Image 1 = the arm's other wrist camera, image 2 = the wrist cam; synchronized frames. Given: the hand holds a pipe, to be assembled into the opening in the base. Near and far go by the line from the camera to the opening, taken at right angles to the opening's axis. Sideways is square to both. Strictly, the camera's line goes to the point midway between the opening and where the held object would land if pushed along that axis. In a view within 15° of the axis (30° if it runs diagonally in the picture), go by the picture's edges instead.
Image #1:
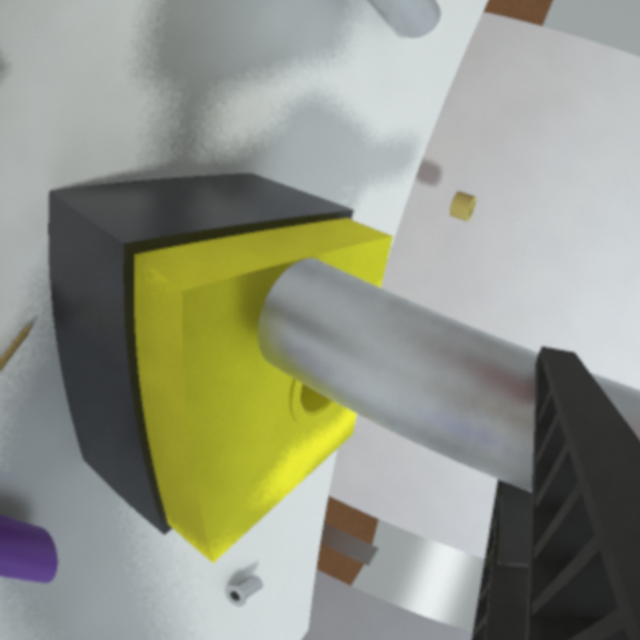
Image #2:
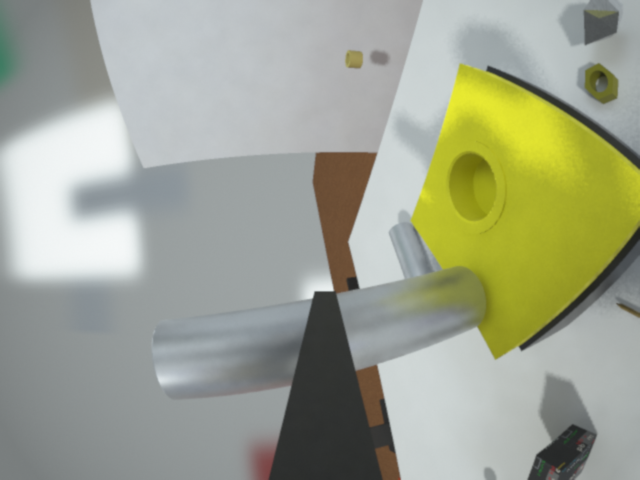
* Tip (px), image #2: (462, 298)
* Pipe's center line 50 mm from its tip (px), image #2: (347, 331)
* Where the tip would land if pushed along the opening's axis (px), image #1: (278, 303)
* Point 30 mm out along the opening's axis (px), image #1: (410, 417)
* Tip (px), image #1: (296, 313)
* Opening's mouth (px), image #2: (469, 187)
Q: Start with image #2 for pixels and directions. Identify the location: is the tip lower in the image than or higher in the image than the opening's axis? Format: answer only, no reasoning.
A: Lower
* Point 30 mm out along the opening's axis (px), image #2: (407, 191)
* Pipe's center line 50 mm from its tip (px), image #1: (497, 407)
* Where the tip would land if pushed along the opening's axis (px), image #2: (473, 294)
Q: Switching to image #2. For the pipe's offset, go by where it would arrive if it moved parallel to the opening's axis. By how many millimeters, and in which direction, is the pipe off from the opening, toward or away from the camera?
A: 10.1 mm away from the camera
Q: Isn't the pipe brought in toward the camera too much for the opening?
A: No
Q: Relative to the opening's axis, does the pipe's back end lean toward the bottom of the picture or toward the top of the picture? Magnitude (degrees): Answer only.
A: 0.0°
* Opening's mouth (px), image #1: (327, 375)
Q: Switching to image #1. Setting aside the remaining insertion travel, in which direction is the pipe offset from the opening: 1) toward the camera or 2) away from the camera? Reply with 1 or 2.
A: 1
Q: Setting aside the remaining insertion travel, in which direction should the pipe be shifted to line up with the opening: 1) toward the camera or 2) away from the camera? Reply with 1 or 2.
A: 2
